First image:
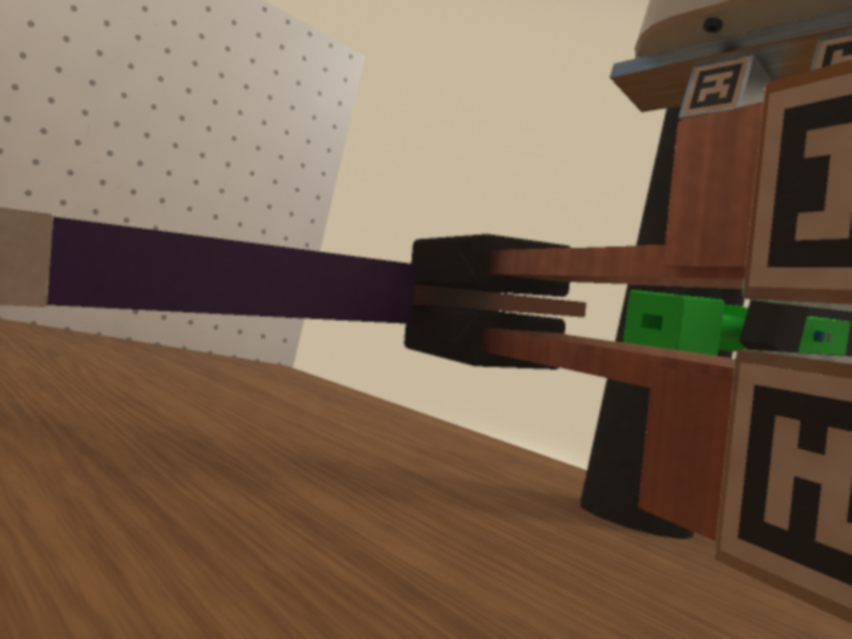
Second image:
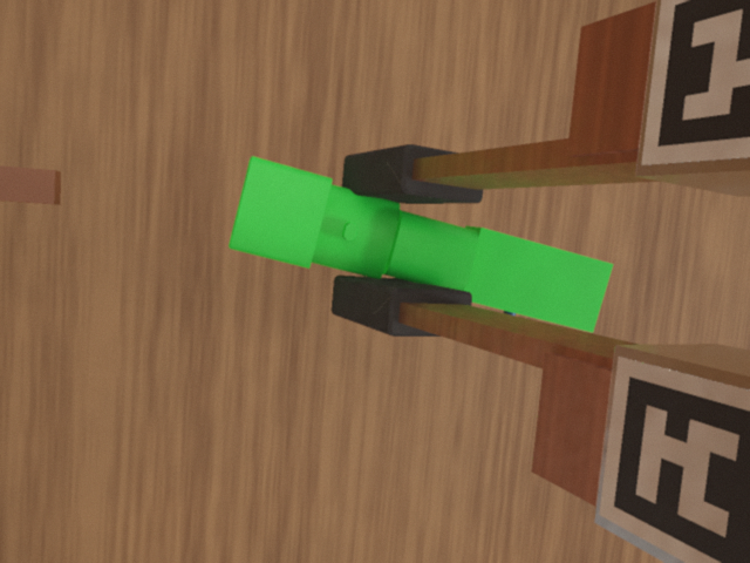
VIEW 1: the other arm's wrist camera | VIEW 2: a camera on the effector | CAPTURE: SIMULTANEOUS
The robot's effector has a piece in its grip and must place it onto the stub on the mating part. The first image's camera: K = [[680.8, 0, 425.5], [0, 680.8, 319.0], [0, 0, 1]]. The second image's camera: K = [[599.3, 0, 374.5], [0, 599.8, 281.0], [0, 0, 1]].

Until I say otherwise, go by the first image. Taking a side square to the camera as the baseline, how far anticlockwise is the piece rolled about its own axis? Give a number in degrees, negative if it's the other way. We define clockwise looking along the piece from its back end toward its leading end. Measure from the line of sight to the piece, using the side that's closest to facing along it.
4
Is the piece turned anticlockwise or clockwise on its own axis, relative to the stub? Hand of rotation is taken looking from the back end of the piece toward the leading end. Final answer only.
anticlockwise
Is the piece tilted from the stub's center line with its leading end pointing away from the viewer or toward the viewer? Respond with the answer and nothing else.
away
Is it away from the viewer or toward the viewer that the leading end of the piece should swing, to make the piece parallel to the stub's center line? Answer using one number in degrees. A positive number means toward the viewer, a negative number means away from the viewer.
11
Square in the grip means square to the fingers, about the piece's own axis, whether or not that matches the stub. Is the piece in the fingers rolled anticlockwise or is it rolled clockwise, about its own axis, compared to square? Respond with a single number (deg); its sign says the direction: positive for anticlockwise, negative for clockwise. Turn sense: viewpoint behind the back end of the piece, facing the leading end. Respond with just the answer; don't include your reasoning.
2
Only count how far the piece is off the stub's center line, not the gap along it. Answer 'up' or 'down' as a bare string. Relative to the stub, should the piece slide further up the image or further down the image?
up
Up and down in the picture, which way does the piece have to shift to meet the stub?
Up
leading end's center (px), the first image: (651, 322)
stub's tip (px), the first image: (574, 308)
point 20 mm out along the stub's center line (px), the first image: (630, 314)
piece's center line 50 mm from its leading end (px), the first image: (783, 331)
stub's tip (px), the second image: (57, 187)
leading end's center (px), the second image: (241, 202)
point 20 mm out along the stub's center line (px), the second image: (187, 197)
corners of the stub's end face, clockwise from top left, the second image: (55, 170), (61, 172), (60, 205), (54, 204)
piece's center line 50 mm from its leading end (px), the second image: (505, 272)
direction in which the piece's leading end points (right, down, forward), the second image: [-0.95, -0.24, -0.19]
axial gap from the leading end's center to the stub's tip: 28.8 mm
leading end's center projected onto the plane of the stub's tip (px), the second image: (60, 188)
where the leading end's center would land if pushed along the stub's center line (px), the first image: (574, 315)
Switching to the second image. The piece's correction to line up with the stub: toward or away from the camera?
Toward
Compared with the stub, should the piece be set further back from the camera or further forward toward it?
Further forward
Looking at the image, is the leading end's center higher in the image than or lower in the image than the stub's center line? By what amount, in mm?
lower, 0.1 mm
